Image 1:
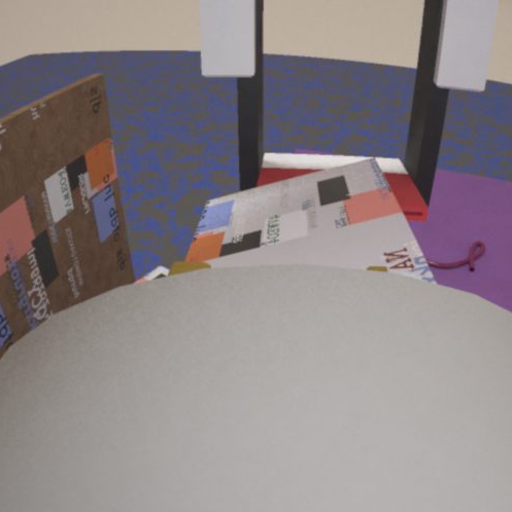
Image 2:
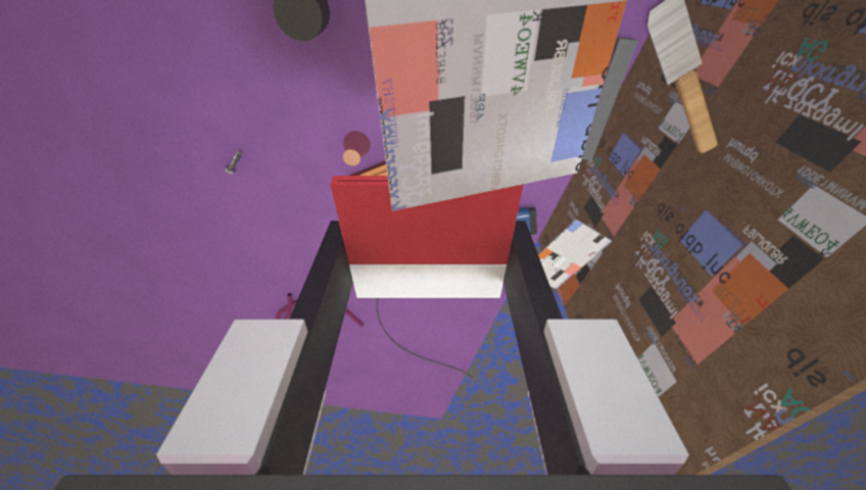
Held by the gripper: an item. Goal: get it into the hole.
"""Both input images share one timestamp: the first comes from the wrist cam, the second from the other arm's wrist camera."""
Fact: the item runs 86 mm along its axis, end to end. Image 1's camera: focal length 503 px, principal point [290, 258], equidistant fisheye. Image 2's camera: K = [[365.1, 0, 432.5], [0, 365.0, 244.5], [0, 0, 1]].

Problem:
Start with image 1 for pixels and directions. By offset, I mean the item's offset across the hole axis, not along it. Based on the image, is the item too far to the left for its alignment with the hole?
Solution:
Yes

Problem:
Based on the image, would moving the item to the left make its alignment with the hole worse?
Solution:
Yes

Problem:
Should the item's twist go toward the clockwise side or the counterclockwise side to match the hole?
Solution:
clockwise

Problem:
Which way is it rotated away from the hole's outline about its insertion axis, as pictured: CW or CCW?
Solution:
CCW

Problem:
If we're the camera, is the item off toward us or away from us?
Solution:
toward us

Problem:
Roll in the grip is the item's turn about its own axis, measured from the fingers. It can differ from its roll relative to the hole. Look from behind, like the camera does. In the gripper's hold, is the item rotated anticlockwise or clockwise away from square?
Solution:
It's rotated anticlockwise by 17 degrees.

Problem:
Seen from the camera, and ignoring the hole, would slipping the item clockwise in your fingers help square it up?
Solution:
Yes
